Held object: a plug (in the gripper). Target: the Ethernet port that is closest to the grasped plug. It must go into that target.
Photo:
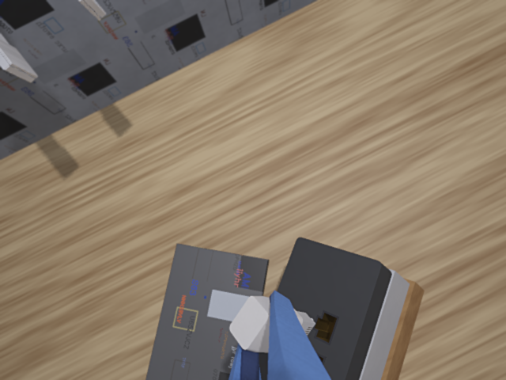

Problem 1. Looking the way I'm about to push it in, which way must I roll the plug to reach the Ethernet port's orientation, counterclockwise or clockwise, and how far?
Counterclockwise, 19°.
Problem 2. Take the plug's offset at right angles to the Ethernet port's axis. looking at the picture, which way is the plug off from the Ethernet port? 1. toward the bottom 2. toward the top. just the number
1
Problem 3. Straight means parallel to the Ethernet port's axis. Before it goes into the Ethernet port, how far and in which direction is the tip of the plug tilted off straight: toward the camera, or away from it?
6° toward the camera
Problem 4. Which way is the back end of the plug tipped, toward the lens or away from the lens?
Away from the lens
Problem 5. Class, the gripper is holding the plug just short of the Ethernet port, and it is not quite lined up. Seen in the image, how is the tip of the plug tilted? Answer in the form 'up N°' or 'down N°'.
up 3°
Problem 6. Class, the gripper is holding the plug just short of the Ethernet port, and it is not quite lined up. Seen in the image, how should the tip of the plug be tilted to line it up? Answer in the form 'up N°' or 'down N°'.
down 3°
